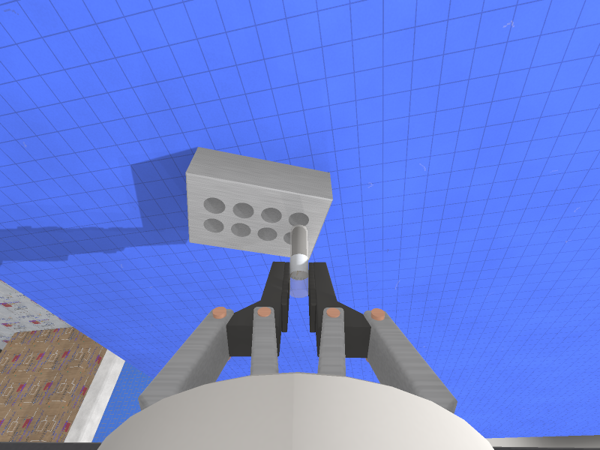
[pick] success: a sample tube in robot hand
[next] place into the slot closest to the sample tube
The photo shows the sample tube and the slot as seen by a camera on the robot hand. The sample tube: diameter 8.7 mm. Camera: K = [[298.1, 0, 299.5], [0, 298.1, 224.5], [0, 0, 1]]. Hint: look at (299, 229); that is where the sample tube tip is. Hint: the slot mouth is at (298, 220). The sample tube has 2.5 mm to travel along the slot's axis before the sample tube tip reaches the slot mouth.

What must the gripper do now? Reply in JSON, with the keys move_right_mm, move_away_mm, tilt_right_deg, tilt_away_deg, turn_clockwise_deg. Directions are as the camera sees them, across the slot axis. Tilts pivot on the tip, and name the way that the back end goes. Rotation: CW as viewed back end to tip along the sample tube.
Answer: {"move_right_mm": -0.2, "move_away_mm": -4.2, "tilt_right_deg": -1, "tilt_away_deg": -7, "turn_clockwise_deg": 0}

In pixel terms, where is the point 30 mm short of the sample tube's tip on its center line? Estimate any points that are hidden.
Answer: (299, 281)

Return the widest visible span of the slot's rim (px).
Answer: 20 px

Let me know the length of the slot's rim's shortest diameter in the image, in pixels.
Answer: 15 px

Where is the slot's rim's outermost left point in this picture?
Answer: (288, 220)

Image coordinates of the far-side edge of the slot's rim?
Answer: (298, 227)

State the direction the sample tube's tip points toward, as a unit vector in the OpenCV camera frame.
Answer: [0.00, -0.78, 0.63]

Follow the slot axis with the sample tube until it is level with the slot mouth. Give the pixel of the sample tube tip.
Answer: (299, 225)

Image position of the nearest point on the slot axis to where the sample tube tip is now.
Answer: (298, 223)

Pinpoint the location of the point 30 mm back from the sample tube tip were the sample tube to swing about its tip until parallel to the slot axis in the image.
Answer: (298, 277)
